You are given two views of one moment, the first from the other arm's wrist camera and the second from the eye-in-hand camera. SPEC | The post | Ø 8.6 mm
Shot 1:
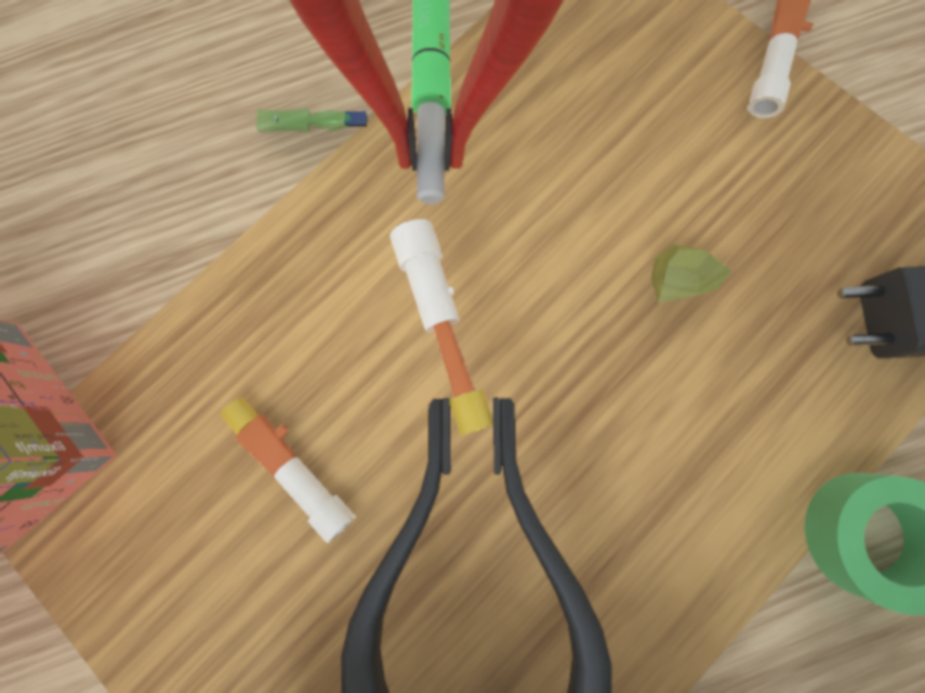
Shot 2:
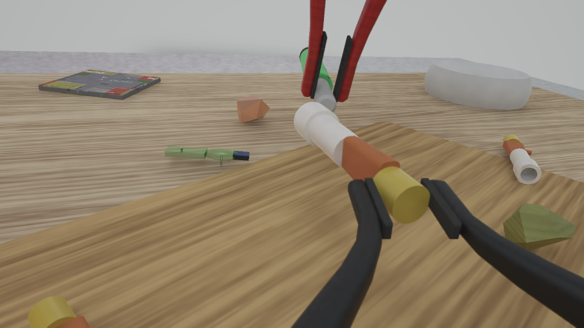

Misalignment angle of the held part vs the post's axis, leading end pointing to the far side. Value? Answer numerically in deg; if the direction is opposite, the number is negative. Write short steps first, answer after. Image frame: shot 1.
If it were straight, the held part would be seen about 67° from end-on
It's seen about 65° from end-on
Its rear end leans 67 - 65 = 2° to the near side, so its leading end points to the far side
Final answer: 2
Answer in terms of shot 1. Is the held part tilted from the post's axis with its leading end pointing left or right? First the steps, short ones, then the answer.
Leading end at (410, 230)
50 mm back along its center line: (459, 377)
If it were straight, that would be at (408, 386)
The difference has a component of 50.7 px right
At about 3.32 px/mm, that's 50.7 / 3.32 = 15.3 mm
Its rear end leans asin(15.3 / 50) = 18° that way, so its leading end points left
Final answer: Left
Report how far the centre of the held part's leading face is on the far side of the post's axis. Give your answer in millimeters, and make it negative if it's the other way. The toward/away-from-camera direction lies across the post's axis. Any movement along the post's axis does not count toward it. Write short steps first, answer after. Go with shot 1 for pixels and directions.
Shot 1: leading end at (410, 230), post at (430, 200)
Shot 2: leading end at (310, 119), post at (326, 106)
Let g be the gap along the axis, d the offset away from shot 1's camera, and s the offset to the right in shot 1
s ≈ -6.1 mm
In shot 1 it looks 9.4 mm out along the axis: 0.9 g + 0.44 d + 0.01 s = 9.4
In shot 2 it looks 2.7 mm out along the axis: 0.3 g + 0.81 d + 0.5 s = 2.7
Solving: g = 8.6 mm, d = 3.9 mm
Final answer: 3.9
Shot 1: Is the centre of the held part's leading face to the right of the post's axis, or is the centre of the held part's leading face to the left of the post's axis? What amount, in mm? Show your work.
Leading end at (410, 230), post at (430, 200)
Gap along the axis ≈ 8.6 mm
Pushed straight on, it lands at (411, 205)
Its miss has a component of 19.3 px left
Scale that way ≈ 3.14 px/mm
Offset = 19.3 / 3.14 = 6.1 mm
Final answer: 6.1 mm left
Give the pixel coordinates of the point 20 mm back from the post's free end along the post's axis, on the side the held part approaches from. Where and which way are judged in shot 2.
(331, 122)
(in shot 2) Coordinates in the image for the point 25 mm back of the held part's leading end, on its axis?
(338, 142)
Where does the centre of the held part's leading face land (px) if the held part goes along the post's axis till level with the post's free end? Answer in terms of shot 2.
(309, 112)
